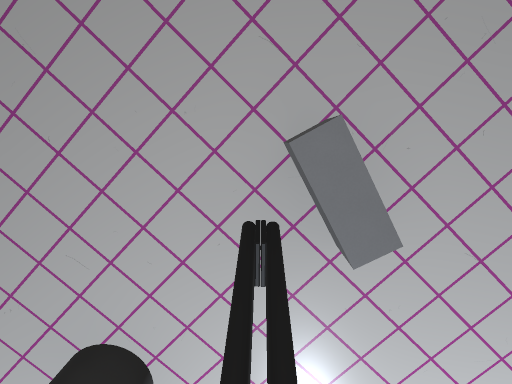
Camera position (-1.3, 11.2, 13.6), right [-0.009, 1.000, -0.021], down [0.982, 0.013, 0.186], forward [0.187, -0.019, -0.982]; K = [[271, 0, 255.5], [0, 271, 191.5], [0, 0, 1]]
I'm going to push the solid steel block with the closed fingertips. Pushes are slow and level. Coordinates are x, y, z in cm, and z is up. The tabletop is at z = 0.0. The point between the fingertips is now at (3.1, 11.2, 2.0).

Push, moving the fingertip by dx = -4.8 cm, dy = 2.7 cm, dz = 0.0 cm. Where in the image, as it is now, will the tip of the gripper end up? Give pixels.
(325, 131)

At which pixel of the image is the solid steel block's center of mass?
(338, 190)

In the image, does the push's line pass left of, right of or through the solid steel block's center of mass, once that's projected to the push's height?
Left of it

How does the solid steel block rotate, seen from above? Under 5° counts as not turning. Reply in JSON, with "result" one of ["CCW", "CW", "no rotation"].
{"result": "CW"}
